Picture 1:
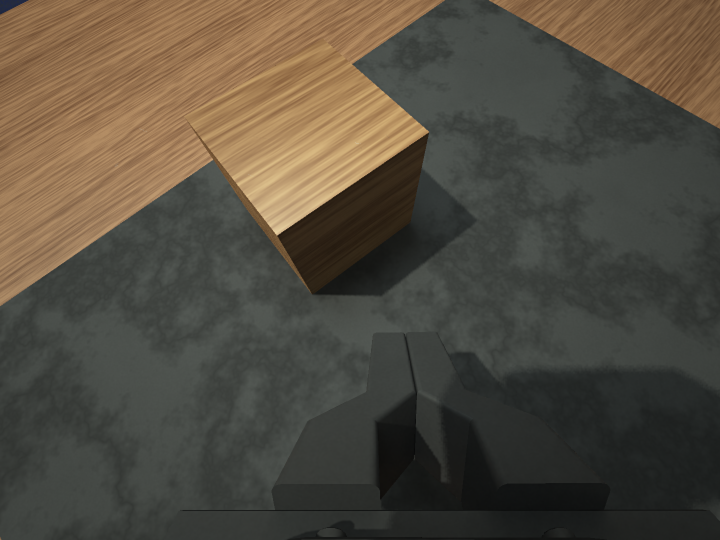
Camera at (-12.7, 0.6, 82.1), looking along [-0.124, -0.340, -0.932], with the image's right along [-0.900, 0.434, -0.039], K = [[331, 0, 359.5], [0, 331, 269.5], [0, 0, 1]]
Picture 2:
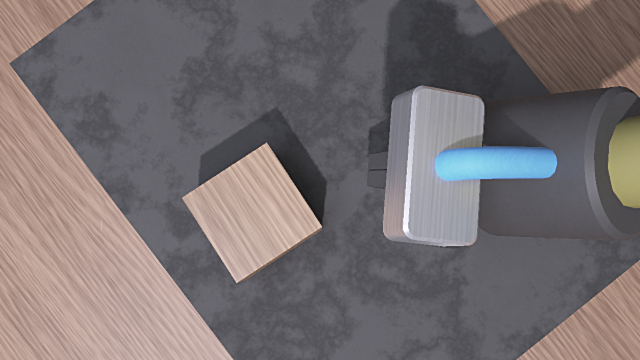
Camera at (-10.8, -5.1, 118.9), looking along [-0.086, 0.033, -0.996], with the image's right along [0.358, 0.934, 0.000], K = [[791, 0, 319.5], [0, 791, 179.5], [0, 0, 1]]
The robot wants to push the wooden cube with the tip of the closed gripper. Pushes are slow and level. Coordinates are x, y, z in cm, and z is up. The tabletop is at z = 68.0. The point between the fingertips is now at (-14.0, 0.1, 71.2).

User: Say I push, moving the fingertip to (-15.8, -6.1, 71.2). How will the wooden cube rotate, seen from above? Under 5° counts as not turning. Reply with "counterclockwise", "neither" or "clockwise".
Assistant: counterclockwise

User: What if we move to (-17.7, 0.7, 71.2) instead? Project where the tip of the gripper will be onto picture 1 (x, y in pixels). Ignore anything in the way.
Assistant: (513, 329)

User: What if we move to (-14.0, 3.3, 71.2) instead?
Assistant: (458, 467)
